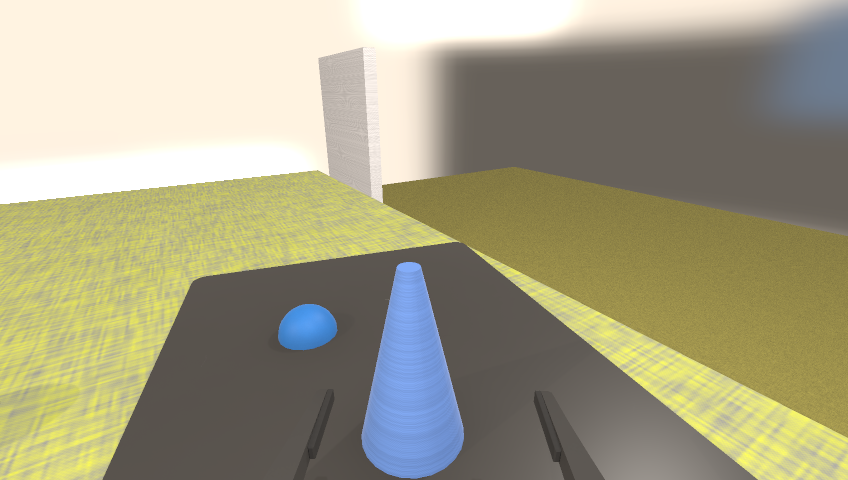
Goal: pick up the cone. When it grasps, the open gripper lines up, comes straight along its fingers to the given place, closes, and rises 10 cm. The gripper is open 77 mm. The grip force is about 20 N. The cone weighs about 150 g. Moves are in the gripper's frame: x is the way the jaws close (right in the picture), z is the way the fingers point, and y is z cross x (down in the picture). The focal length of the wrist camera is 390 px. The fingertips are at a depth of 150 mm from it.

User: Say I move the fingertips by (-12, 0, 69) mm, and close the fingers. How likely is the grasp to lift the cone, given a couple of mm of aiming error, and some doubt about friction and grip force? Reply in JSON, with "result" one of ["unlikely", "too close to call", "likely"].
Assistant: {"result": "too close to call"}

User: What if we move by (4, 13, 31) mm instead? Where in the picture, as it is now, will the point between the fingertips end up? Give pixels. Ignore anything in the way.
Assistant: (441, 368)

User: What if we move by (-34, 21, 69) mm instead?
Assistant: (374, 335)

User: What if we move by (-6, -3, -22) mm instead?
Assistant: (415, 434)

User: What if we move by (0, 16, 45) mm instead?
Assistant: (433, 355)

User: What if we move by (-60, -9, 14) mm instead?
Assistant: (288, 352)

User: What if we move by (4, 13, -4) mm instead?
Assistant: (443, 428)

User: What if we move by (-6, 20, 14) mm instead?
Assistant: (419, 408)
